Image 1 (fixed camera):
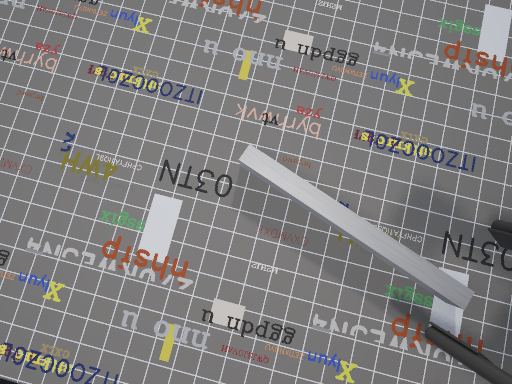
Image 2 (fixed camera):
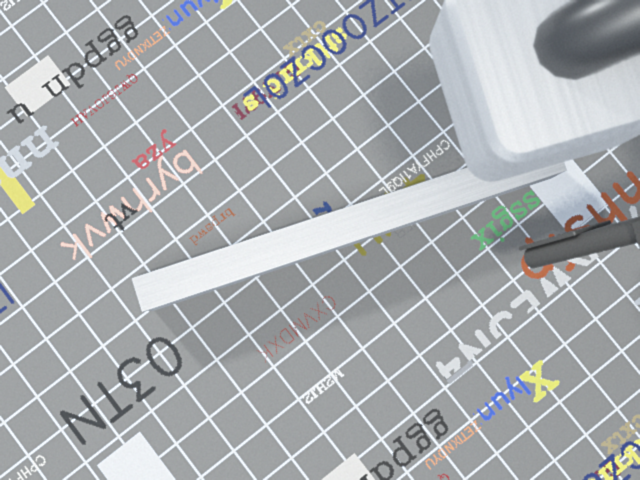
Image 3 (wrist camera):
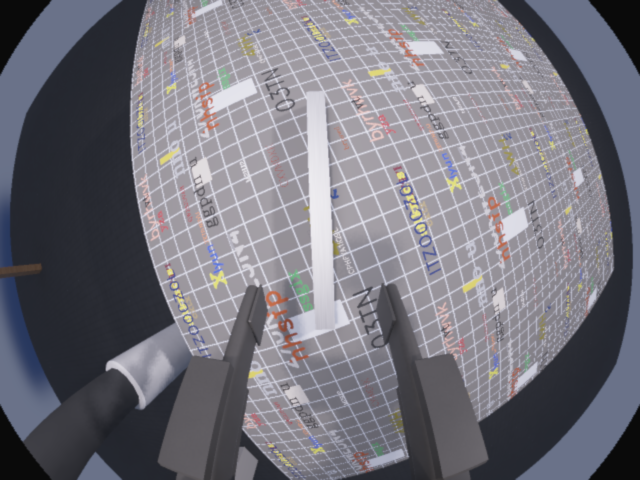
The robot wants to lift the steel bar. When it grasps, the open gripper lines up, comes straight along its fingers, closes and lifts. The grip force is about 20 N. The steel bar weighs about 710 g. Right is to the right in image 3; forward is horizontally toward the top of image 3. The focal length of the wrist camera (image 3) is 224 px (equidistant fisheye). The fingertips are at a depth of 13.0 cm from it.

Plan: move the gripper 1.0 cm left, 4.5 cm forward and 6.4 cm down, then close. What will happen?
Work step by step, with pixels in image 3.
Open fingertips: (271, 228) and (349, 227)
Their height above the table: 1.3 cm
Way in: clear.
The fingers overlap it by 1.9 cm from their tips.
Width at the pads: 1.7 cm
Once gripped, the pads press on it head-on.
Weight: about 710 g
Center of mass: (320, 203)
The pads can hold that.
Answer: It's held firmly, and lifts cleanly.
